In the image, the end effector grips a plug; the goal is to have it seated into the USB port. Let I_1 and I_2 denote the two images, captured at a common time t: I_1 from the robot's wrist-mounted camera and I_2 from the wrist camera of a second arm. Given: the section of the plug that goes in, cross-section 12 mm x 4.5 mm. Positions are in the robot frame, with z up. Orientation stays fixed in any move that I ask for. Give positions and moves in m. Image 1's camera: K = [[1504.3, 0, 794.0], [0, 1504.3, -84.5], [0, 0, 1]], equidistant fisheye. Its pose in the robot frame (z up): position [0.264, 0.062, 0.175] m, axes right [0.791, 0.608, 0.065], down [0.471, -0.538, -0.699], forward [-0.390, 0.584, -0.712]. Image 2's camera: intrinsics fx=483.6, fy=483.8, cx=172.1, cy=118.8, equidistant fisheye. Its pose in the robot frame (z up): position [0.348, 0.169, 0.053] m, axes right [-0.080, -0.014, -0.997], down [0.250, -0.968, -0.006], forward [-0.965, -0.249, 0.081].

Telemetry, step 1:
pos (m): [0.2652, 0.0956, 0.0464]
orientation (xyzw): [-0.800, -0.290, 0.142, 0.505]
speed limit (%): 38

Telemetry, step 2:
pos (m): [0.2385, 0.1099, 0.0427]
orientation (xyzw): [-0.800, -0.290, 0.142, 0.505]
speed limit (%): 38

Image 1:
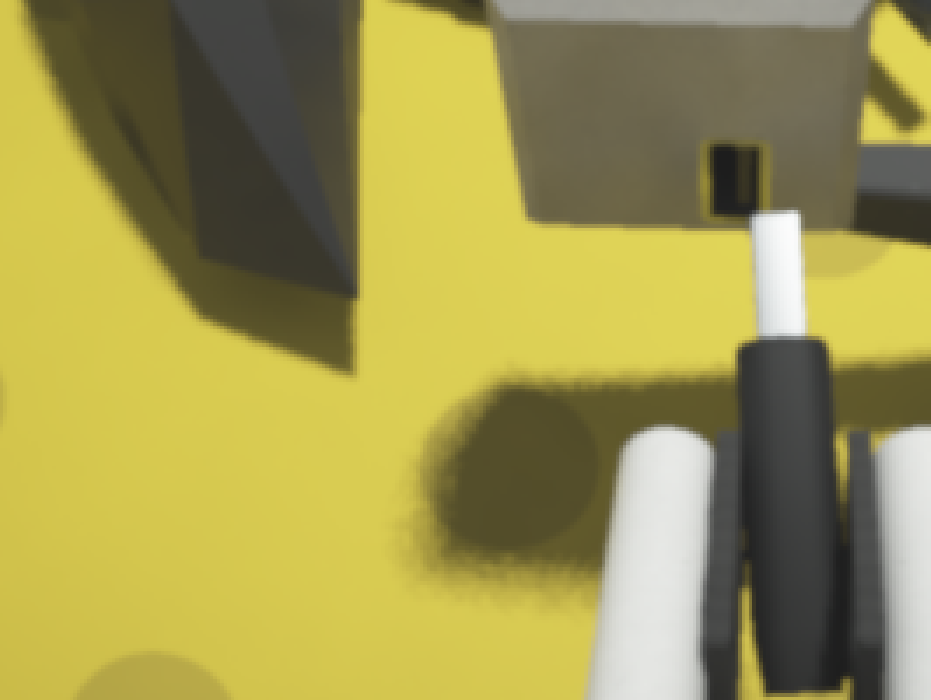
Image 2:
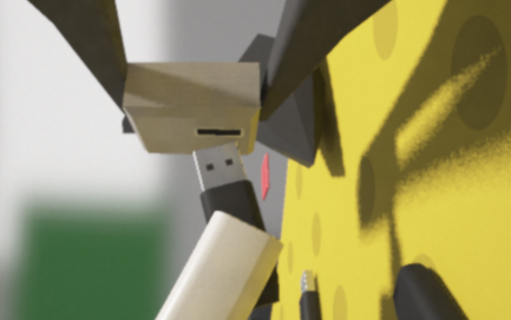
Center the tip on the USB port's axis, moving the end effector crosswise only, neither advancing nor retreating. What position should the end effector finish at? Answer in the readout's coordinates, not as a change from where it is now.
[0.2354, 0.1075, 0.0417]
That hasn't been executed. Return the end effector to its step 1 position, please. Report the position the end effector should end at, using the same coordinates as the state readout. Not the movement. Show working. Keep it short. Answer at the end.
Now at [0.2385, 0.1099, 0.0427]
Move by [0.0267, -0.0143, 0.0037]
x: 0.2385 + 0.0267 = 0.2652
y: 0.1099 - 0.0143 = 0.0956
z: 0.0427 + 0.0037 = 0.0464
So: [0.2652, 0.0956, 0.0464]
